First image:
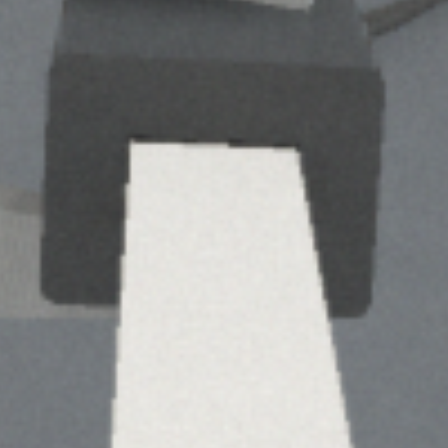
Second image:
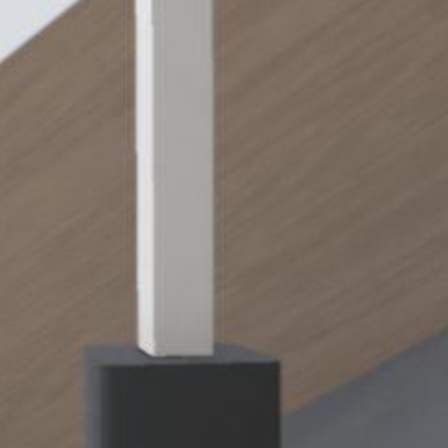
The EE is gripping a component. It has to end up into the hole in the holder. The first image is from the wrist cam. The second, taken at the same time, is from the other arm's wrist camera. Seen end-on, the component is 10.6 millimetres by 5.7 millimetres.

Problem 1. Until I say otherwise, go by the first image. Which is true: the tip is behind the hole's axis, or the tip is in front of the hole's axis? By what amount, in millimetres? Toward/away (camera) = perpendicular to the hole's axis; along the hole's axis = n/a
behind, 0.1 mm
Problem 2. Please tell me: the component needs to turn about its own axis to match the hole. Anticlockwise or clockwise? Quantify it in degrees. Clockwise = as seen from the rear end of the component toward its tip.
0°
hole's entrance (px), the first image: (210, 187)
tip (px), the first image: (211, 189)
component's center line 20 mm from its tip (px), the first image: (216, 280)
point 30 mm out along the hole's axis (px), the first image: (217, 332)
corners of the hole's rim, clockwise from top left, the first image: (127, 136), (299, 144), (294, 237), (122, 229)
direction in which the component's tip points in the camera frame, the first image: [0.02, -0.19, 0.98]
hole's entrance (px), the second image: (173, 352)
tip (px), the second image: (174, 350)
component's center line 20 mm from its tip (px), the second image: (173, 148)
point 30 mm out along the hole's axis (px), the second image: (171, 47)
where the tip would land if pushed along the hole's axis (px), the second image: (174, 352)
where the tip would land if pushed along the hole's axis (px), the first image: (211, 188)
